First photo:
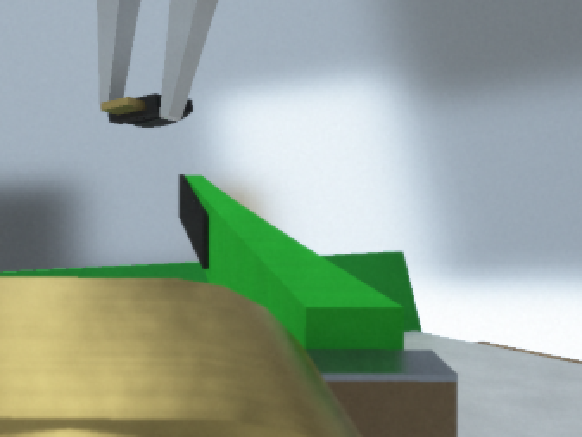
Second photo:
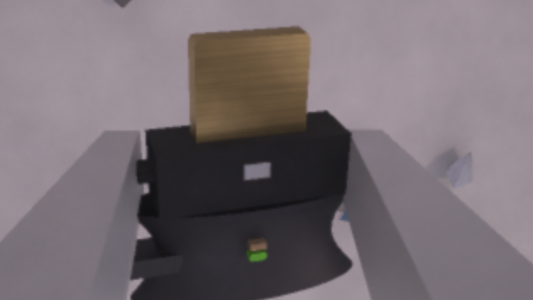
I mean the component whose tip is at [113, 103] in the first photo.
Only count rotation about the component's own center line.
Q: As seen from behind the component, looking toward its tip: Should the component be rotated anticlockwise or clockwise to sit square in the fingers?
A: Anticlockwise
